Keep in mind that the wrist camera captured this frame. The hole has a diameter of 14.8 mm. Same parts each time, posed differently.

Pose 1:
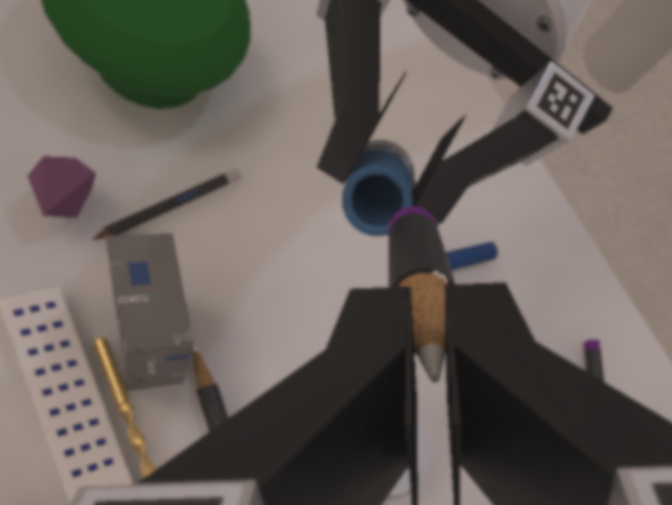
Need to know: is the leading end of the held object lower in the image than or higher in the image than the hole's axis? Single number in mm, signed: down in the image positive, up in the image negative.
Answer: +6.0
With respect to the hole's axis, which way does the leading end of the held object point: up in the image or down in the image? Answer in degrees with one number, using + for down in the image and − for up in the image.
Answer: +2
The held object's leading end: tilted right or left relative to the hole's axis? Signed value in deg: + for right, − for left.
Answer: -1
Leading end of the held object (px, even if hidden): [412, 231]
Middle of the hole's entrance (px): [376, 202]
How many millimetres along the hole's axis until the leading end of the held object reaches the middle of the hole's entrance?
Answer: Hard to tell from nearly end-on: probably 6 to 25 mm. A side view would help.

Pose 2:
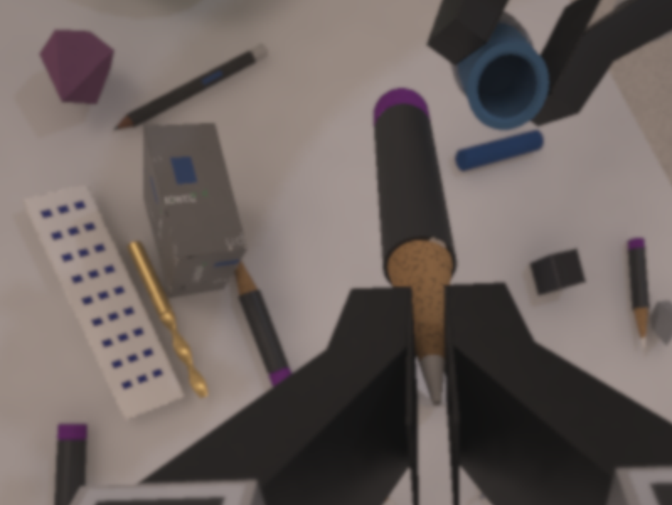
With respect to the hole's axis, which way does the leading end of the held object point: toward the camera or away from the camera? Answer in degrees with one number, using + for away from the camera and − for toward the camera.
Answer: -11
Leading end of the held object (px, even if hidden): [400, 114]
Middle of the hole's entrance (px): [507, 88]
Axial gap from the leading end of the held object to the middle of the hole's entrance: 4.0 mm

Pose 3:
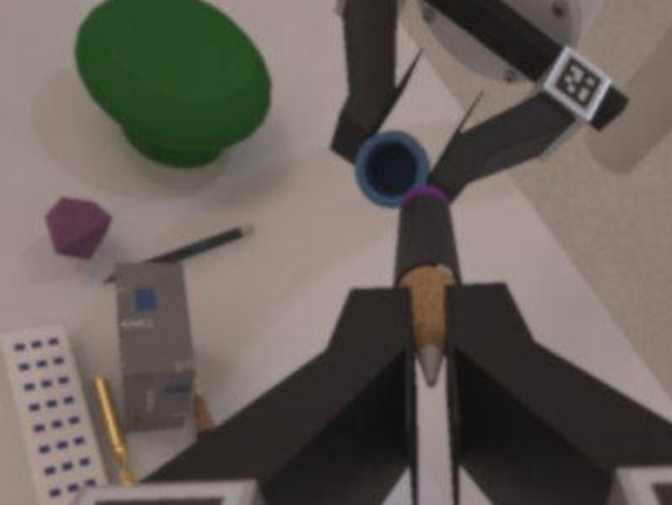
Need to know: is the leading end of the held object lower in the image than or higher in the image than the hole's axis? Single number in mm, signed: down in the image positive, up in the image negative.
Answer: +10.3
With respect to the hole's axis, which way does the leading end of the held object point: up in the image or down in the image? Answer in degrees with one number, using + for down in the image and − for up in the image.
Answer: -12
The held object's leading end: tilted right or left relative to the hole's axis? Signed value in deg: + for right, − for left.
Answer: 0
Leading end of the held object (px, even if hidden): [424, 210]
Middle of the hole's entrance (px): [391, 170]
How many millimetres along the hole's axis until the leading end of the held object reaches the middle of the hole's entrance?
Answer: Hard to tell from nearly end-on: probably 2 to 20 mm. A side view would help.

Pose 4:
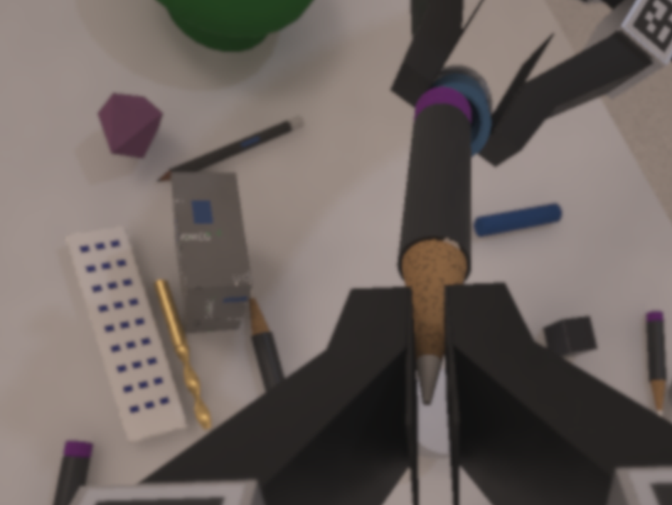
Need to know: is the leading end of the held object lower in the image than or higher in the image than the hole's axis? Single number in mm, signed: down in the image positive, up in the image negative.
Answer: -4.8
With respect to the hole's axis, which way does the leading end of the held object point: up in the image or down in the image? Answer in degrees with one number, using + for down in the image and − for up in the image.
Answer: -19
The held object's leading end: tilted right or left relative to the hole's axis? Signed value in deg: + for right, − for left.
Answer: -1
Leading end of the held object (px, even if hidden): [442, 113]
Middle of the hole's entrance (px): [453, 124]
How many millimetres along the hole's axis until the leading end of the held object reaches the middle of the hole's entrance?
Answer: Hard to tell from nearly end-on: probably 12 to 30 mm. A side view would help.

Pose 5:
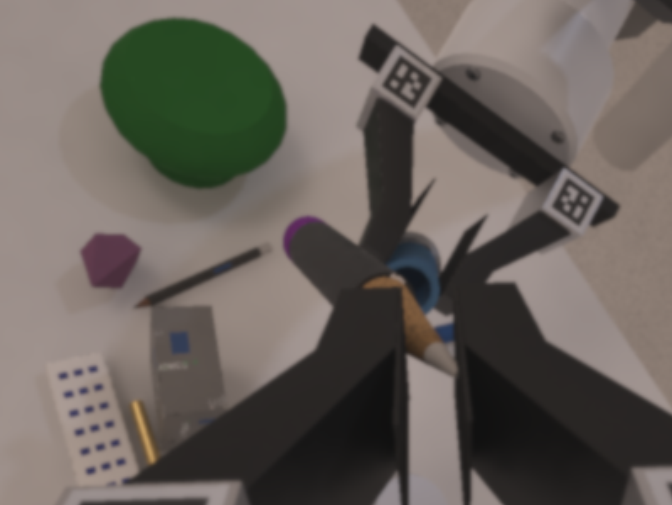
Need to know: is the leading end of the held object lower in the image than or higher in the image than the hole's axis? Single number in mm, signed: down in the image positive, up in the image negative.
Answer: -20.0
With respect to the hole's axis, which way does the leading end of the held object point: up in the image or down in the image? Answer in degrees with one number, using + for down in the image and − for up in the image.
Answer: -2
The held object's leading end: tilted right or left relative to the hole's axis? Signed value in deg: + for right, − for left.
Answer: -24
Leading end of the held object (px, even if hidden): [307, 241]
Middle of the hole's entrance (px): [407, 290]
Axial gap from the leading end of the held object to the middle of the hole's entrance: 22.4 mm

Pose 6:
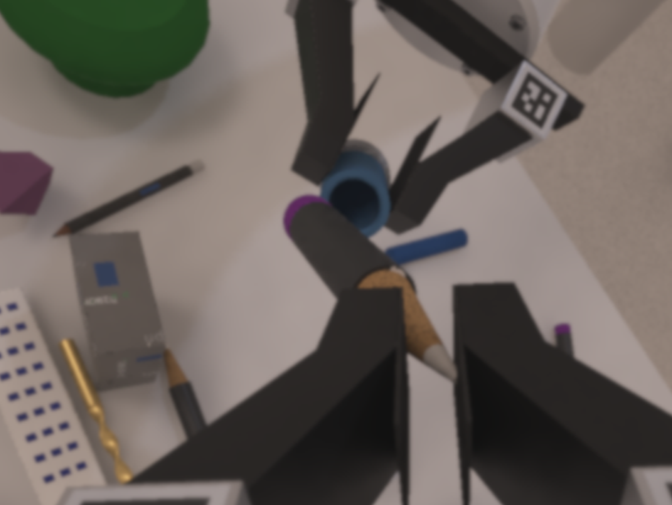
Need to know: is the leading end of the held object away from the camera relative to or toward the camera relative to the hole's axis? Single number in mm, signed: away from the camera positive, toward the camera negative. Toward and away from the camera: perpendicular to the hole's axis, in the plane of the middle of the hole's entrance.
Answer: +2.8
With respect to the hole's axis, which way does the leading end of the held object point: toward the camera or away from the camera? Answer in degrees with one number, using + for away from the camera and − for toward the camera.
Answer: +5
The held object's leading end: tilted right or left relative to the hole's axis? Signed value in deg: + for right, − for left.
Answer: -18
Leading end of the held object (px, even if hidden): [308, 220]
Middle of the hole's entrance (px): [354, 206]
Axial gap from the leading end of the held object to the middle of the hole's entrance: 11.7 mm

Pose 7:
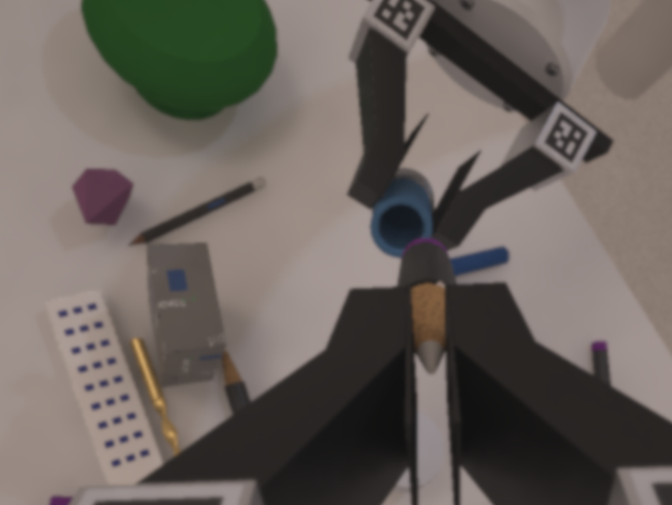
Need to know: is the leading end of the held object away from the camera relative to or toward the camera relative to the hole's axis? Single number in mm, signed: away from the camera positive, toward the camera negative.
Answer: +1.4
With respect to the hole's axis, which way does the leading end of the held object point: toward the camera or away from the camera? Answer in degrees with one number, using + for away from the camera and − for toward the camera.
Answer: +9
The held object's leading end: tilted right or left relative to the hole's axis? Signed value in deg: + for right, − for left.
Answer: 0
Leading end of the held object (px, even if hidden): [425, 262]
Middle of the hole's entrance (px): [401, 228]
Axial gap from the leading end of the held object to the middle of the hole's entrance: 27.8 mm
